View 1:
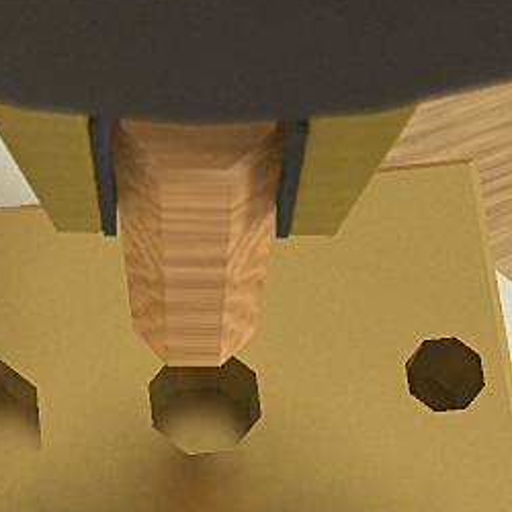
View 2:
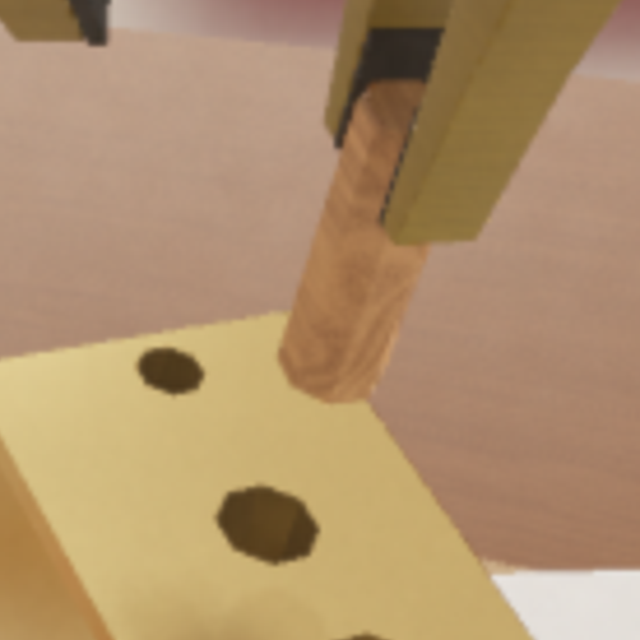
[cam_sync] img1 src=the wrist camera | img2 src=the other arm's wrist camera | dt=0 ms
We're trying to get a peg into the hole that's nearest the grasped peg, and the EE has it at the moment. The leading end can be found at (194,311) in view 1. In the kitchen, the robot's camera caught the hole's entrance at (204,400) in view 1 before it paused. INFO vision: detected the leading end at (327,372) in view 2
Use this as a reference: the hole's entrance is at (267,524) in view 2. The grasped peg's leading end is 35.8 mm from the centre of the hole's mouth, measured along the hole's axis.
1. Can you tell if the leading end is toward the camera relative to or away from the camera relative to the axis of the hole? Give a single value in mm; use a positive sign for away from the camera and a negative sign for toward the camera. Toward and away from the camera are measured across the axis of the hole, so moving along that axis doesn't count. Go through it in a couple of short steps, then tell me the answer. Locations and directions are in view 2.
View 2: leading end at (327,372), hole at (267,524)
View 1: leading end at (194,311), hole at (204,400)
Let g be the gap along the axis, d the offset away from view 2's camera, and s the offset to the right in view 2
s ≈ 1.1 mm
In view 2 it looks 24.2 mm out along the axis: 0.7 g + 0.71 d = 24.2
In view 1 it looks -1.7 mm across the axis (right is positive): 0.84 d - 0.54 s = -1.7
Solving: g = 35.9 mm, d = -1.3 mm
Final answer: -1.3

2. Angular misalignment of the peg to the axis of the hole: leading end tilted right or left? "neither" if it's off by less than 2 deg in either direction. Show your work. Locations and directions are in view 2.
Leading end at (327,372)
20 mm back along its center line: (362,270)
If it were straight, that would be at (362,270)
The difference has a component of 0.0 px left
At about 7.08 px/mm, that's 0.0 / 7.08 = 0.0 mm
Its back end leans asin(0.0 / 20) = 0° that way
Final answer: neither

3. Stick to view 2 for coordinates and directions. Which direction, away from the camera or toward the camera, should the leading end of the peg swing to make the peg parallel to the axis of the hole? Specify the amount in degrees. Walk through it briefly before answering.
If it were straight, the peg would be seen about 49° from end-on
It's seen about 49° from end-on
Its back end leans 49 - 49 = 0°
Final answer: 0 deg

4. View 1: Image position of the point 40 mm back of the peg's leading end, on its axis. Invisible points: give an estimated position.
(197,145)

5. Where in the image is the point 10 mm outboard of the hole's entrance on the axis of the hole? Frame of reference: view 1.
(205,378)

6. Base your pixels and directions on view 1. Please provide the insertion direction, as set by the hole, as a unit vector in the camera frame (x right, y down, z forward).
[0.01, 0.20, 0.98]

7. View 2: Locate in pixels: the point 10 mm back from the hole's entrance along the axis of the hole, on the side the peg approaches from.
(282,482)

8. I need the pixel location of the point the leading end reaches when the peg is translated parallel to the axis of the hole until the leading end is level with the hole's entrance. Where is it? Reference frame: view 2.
(272,531)

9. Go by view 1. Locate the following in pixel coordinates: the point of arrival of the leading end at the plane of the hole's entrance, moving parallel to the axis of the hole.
(193,401)
